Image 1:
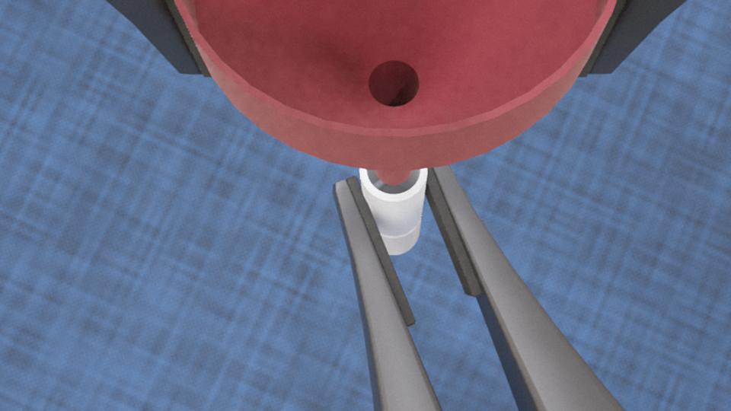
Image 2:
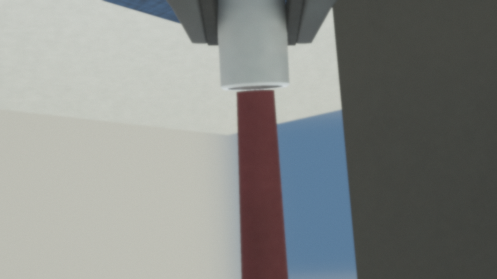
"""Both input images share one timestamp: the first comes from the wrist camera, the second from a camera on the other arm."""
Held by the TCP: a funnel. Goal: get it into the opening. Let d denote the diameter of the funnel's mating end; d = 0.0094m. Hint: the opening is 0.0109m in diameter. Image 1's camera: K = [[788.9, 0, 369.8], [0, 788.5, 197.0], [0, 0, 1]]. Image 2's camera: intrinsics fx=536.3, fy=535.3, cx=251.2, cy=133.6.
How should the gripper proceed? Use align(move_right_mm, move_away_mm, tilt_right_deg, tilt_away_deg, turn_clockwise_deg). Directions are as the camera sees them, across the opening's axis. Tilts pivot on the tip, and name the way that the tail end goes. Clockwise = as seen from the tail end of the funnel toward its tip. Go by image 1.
align(0.0, 0.0, 0, 0, 0)

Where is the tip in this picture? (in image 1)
[393, 167]

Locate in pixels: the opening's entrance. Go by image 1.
[393, 168]

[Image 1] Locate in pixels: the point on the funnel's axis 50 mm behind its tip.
[394, 46]

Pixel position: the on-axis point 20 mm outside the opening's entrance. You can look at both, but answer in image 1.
[393, 130]

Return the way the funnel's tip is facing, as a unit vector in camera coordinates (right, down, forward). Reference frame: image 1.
[0.03, 0.30, 0.95]

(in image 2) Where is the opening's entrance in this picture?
[255, 87]

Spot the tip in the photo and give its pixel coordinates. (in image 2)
[255, 91]

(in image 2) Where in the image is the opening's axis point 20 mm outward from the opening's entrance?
[260, 188]

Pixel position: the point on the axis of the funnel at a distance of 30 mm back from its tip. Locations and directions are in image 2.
[263, 242]

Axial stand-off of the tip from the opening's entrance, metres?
0.0007 m

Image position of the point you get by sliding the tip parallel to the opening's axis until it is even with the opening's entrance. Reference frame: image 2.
[255, 87]

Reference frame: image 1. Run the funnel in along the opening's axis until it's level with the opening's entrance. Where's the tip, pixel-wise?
[393, 168]
